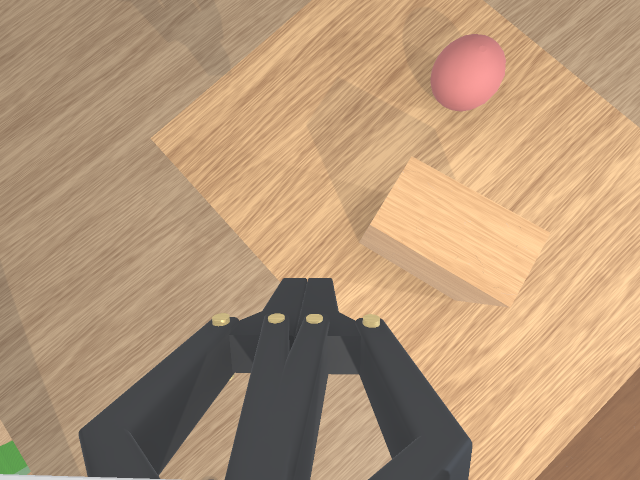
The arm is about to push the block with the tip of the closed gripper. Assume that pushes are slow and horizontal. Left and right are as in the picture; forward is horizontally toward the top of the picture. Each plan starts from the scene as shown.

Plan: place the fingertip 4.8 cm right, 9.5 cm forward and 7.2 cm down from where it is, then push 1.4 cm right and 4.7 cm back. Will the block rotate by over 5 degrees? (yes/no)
yes

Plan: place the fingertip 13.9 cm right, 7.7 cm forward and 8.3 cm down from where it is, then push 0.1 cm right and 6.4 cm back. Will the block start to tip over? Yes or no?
No

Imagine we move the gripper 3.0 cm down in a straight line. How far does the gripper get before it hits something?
All the way
